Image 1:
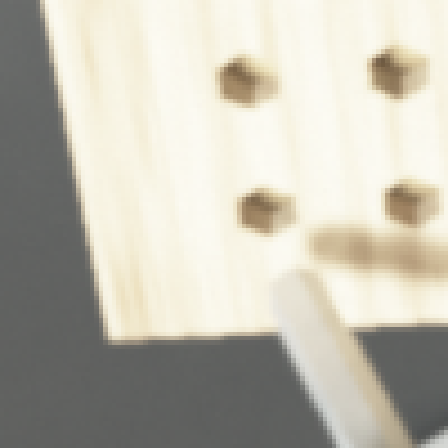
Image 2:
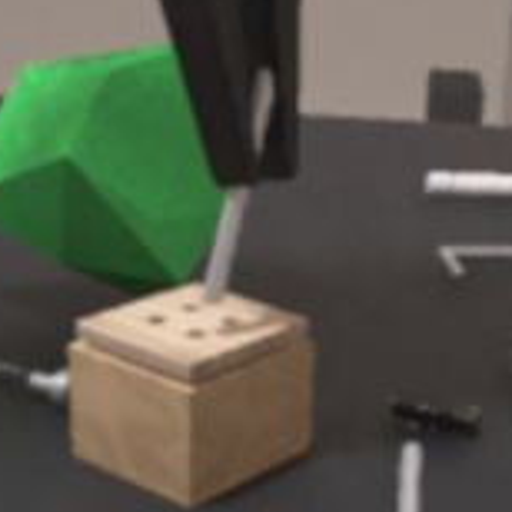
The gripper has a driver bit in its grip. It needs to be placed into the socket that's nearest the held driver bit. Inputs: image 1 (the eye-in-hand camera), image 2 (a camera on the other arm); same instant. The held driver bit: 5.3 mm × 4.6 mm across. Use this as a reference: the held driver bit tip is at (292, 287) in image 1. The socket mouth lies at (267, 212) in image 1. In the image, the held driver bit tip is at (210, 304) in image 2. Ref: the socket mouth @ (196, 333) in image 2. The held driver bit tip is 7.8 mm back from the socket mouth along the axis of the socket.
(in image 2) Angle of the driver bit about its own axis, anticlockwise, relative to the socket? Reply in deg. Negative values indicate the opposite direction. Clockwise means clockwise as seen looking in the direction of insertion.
-6
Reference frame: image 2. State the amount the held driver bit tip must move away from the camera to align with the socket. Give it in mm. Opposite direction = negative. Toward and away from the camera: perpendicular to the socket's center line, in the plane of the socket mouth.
0.0
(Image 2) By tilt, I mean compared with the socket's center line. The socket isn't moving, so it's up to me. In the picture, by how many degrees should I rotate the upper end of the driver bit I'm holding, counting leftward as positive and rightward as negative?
14°
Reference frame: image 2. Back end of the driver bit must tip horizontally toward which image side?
Left
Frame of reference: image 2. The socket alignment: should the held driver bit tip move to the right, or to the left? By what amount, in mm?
Left, 3.5 mm
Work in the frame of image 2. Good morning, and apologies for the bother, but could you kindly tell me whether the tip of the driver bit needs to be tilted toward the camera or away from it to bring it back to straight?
Away
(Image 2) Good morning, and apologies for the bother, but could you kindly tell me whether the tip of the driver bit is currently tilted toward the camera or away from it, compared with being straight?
Toward
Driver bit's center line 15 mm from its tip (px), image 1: (346, 391)
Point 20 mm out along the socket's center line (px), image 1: (251, 357)
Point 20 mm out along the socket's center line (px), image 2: (196, 256)
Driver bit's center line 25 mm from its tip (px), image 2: (235, 205)
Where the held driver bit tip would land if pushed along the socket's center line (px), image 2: (210, 333)
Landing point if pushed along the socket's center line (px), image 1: (297, 233)
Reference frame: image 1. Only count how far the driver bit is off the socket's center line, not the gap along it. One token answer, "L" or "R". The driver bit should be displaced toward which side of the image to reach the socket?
L
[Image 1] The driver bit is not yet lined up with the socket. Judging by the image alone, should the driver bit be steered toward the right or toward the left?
Toward the left
